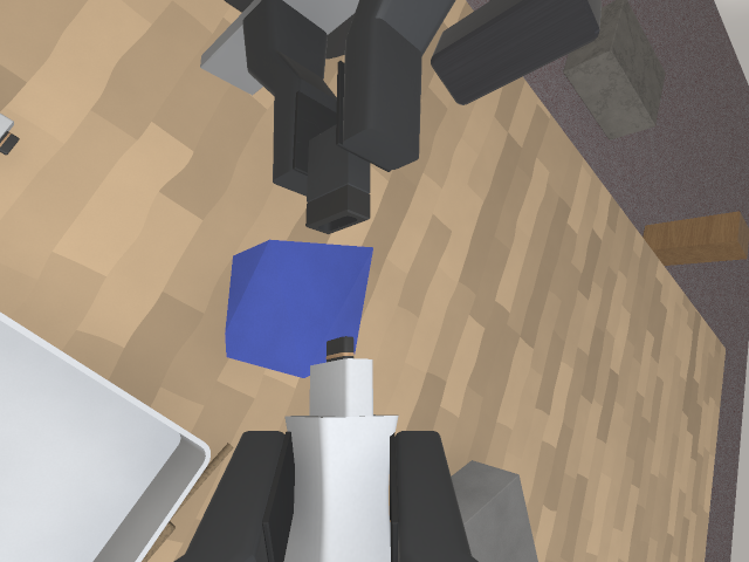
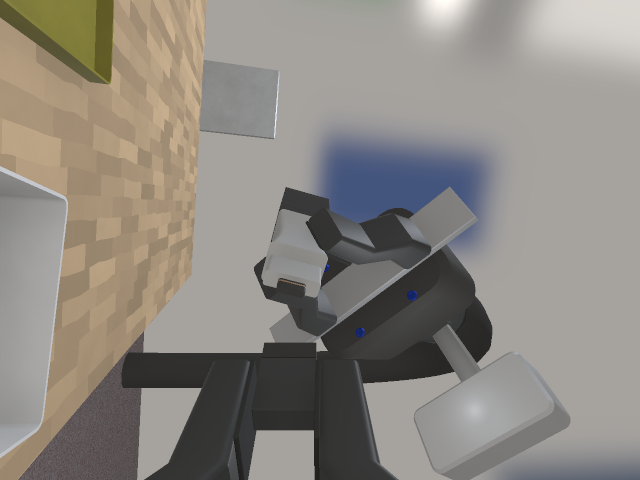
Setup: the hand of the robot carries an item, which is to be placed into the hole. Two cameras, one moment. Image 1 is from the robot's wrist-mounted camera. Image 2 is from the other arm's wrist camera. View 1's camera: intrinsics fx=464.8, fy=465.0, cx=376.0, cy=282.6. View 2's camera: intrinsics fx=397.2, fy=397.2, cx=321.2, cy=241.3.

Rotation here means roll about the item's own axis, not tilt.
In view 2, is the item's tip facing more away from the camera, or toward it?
toward
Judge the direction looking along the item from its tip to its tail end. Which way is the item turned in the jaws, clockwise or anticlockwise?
anticlockwise
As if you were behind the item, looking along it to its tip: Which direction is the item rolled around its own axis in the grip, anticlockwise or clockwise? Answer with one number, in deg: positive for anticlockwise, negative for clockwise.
-31
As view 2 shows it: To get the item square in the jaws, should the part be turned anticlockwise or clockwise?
clockwise
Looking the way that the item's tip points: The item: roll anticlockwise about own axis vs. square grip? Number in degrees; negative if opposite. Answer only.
-31
